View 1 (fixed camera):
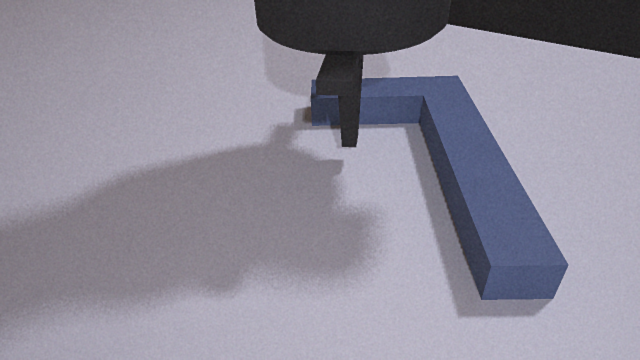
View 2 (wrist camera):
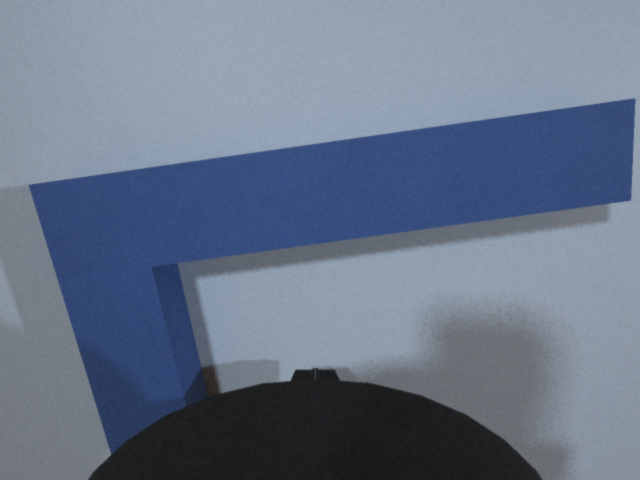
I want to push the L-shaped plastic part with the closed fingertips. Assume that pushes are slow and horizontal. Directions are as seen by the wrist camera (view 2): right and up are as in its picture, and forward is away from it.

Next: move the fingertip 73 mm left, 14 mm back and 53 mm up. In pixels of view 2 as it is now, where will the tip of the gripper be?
(49, 204)

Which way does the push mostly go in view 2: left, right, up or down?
left

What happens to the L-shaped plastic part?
It slides, and turns clockwise by about 20° (seen from above).
